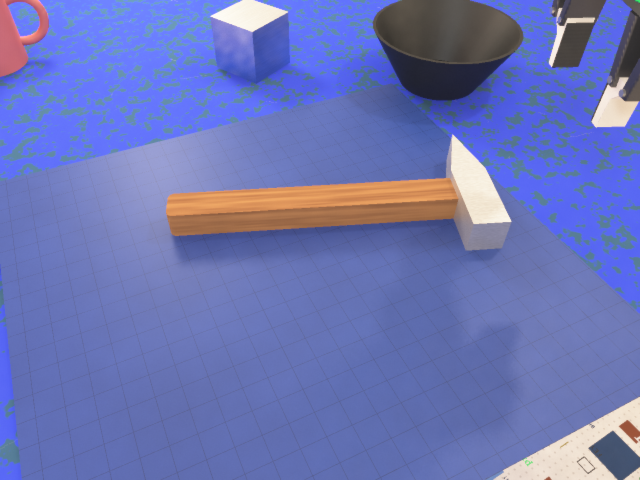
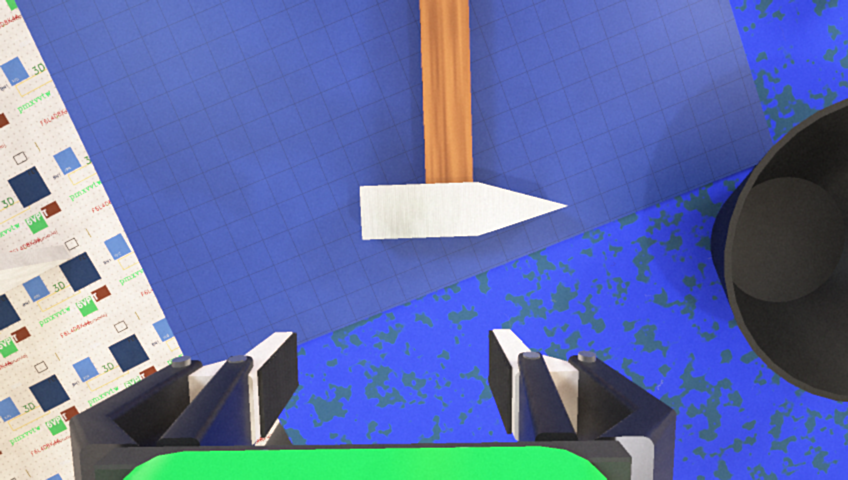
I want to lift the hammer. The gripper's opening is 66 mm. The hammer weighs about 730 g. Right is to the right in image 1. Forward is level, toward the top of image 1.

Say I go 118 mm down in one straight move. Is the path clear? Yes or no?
Yes
